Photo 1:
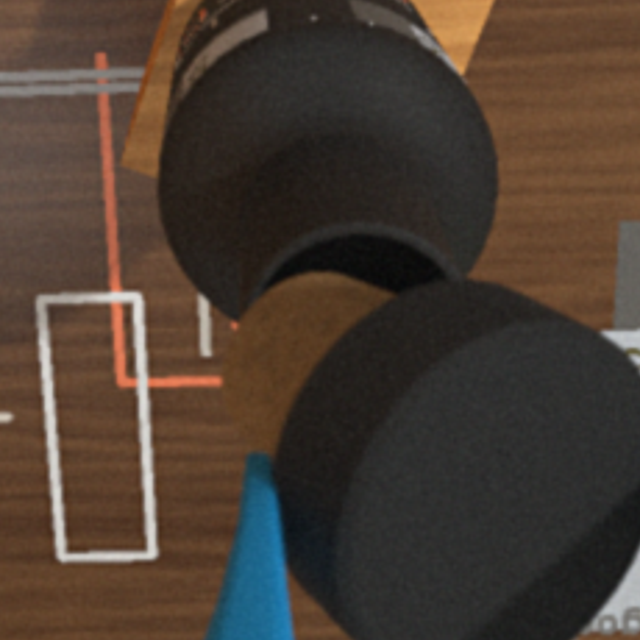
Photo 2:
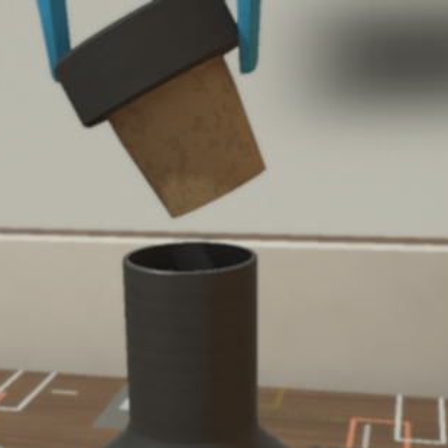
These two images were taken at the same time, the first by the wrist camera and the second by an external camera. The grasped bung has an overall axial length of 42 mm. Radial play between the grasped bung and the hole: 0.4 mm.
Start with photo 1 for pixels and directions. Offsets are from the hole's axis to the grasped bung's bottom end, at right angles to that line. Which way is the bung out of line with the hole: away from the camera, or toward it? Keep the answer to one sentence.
It is out of line toward the camera.
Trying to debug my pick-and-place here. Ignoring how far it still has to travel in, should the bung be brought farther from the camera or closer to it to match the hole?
Farther
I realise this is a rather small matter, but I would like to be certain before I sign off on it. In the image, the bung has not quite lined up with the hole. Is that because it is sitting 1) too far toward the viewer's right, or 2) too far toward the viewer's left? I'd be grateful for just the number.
2
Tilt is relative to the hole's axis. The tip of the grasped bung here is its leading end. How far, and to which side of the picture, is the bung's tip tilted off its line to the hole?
27° to the left
